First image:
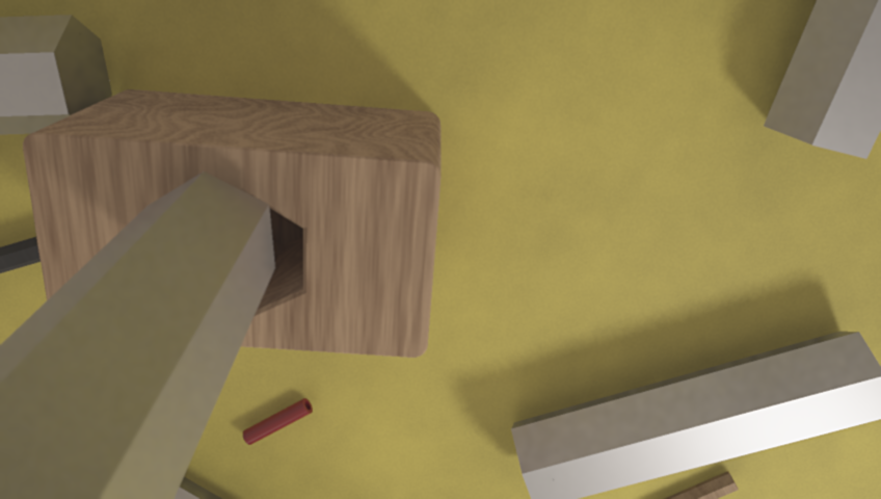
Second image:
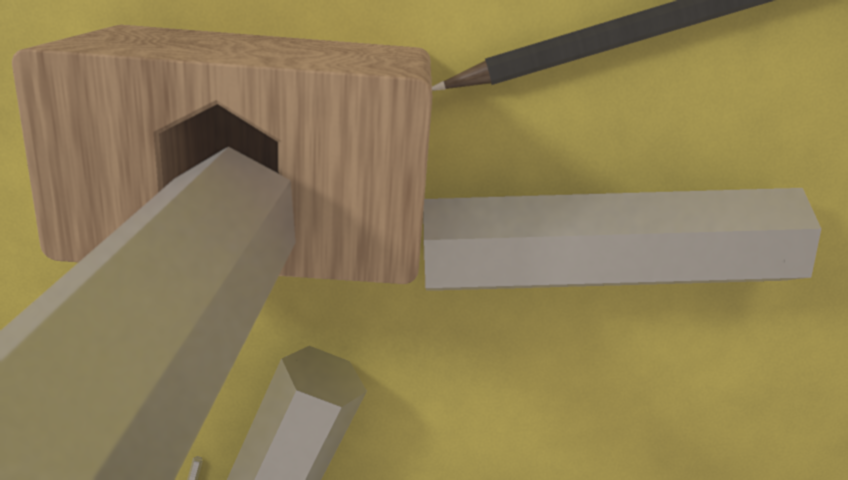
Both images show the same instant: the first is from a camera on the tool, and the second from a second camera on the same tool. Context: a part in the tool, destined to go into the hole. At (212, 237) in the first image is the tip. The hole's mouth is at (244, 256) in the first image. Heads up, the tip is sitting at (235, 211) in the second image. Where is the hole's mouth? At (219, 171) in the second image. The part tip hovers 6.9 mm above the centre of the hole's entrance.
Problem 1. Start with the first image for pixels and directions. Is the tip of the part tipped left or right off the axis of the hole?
left
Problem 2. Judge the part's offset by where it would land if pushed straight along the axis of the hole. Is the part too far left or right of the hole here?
left
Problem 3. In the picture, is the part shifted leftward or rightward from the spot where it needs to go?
It's shifted leftward.
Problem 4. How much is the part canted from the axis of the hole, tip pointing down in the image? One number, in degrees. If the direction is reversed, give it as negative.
1
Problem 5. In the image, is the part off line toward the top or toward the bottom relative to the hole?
Toward the top
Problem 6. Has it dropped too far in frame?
No
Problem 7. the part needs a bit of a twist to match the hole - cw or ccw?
cw
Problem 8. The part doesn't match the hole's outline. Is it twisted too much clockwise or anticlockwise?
anticlockwise
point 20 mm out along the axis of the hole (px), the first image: (222, 291)
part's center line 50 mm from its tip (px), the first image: (139, 340)
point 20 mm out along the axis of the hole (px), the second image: (195, 198)
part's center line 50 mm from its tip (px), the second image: (157, 311)
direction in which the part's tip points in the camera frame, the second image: [0.04, -0.40, 0.91]
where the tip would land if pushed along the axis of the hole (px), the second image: (242, 201)
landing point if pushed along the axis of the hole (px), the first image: (220, 227)
